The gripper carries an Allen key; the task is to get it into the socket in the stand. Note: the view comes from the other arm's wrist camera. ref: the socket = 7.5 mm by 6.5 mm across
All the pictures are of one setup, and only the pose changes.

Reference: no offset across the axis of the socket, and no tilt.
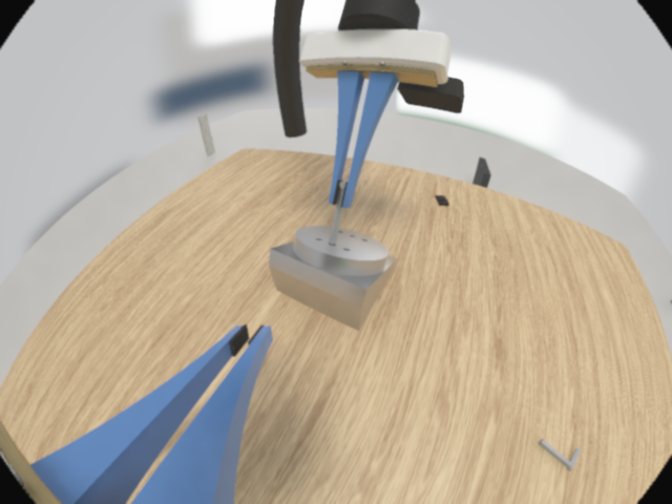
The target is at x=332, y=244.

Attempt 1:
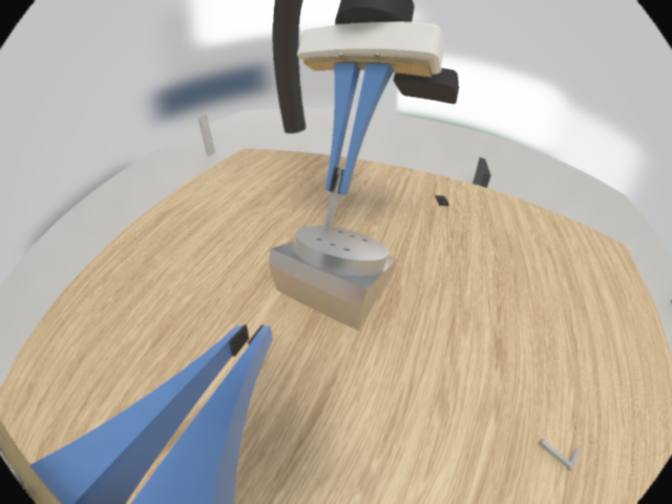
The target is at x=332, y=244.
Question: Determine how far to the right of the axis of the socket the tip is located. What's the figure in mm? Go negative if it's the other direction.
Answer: -8
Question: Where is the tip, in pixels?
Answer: x=326, y=230
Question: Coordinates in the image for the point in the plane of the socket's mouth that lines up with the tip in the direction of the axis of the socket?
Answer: x=324, y=241

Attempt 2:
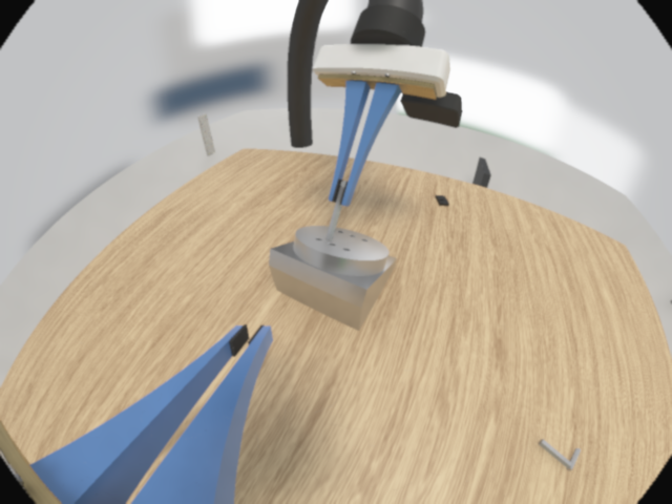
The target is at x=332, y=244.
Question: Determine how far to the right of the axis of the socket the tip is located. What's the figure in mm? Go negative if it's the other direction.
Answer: -4
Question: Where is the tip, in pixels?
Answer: x=328, y=239
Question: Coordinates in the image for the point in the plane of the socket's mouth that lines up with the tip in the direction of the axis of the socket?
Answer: x=328, y=240

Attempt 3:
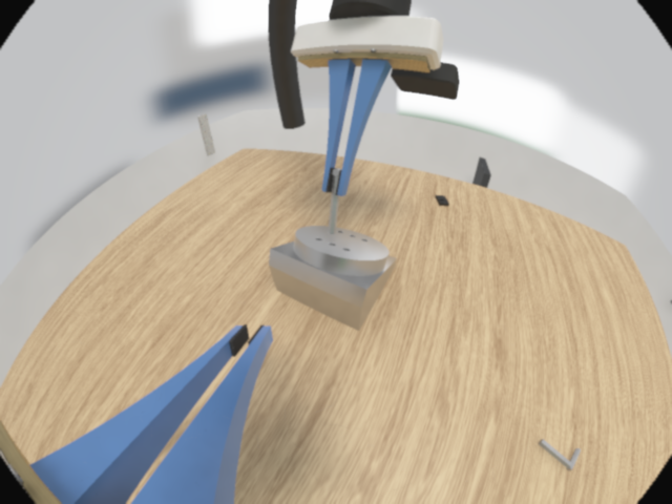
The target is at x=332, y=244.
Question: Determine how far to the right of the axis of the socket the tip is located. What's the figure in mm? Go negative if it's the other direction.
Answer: -2
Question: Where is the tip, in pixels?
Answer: x=331, y=233
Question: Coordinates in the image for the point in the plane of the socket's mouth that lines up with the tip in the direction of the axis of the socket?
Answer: x=329, y=243

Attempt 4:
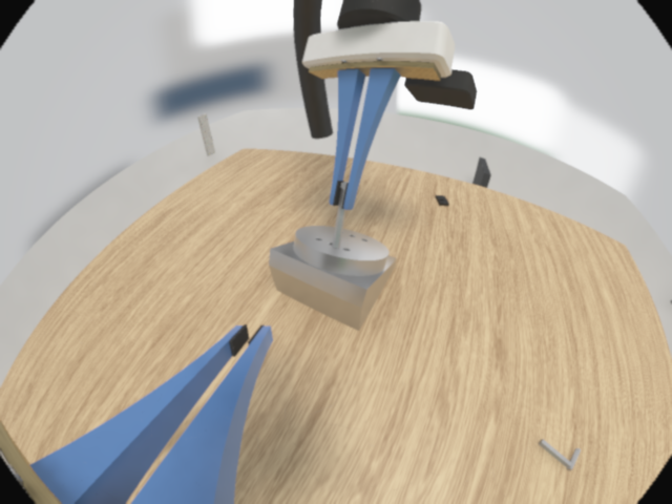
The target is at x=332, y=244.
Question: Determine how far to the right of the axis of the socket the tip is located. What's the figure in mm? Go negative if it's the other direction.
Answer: 4
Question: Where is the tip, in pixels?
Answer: x=335, y=247
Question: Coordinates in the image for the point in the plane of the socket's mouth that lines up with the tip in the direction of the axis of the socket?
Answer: x=335, y=248

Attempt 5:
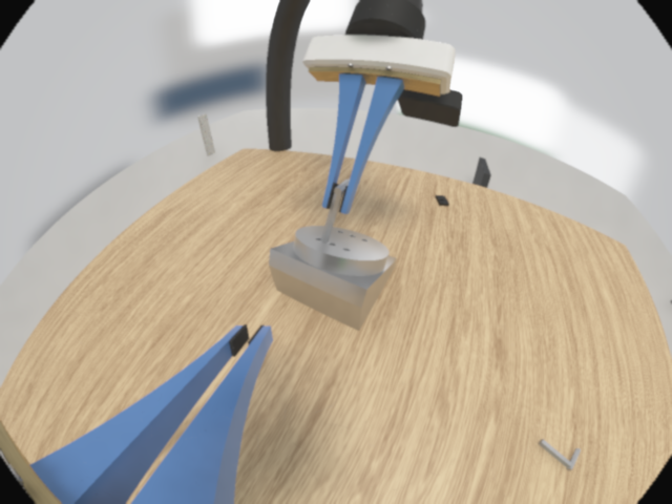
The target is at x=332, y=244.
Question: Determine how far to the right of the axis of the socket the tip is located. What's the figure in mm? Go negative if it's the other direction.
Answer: -8
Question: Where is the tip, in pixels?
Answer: x=324, y=241
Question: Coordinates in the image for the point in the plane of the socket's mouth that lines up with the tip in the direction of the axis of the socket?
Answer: x=324, y=242

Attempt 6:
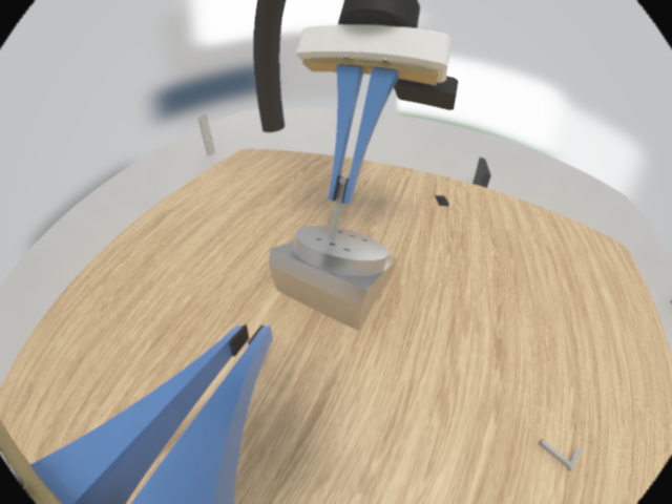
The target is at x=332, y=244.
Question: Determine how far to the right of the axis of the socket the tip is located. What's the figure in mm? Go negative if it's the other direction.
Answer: -1
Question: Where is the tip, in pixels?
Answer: x=331, y=239
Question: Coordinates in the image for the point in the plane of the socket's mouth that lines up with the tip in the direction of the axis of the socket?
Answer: x=330, y=244

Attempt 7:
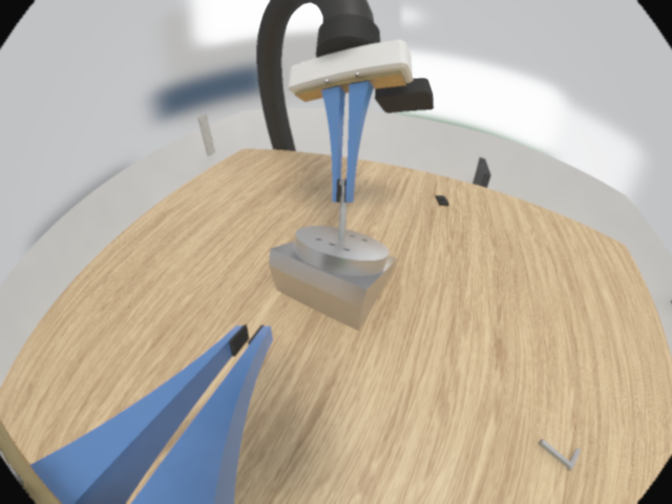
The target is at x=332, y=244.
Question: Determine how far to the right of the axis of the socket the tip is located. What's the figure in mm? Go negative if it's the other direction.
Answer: 8
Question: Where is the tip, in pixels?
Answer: x=341, y=240
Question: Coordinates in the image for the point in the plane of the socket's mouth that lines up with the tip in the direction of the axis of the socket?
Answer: x=341, y=242
